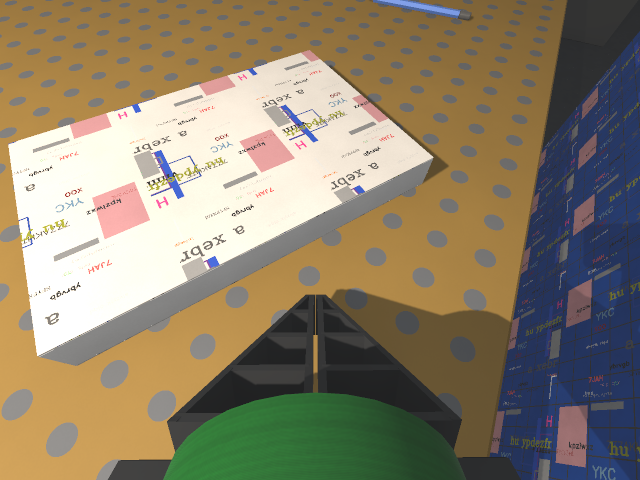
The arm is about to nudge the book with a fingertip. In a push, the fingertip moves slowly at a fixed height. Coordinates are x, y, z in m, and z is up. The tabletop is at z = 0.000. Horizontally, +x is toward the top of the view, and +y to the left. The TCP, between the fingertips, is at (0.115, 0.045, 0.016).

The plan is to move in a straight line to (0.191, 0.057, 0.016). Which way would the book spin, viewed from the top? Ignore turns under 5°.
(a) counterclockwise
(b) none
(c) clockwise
a
